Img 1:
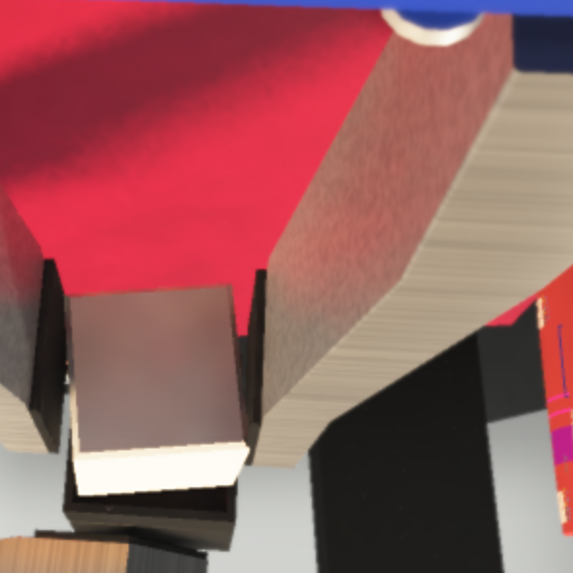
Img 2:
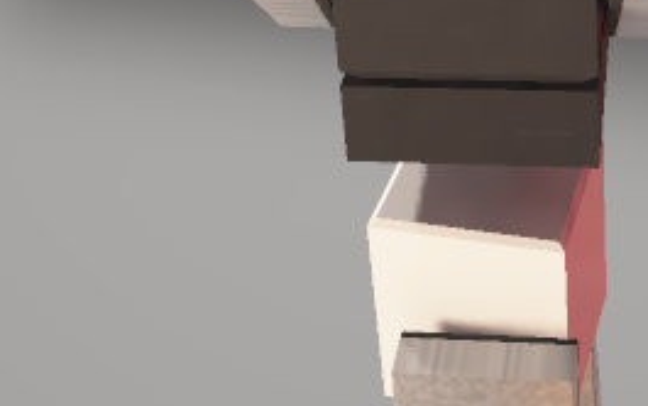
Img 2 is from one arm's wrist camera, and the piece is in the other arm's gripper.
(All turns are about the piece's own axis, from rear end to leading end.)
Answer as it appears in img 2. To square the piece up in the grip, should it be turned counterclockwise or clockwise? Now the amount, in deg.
8° counterclockwise

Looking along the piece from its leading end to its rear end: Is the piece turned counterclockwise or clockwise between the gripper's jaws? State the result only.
clockwise

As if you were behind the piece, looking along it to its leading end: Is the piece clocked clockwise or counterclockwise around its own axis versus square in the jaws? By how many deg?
8° counterclockwise
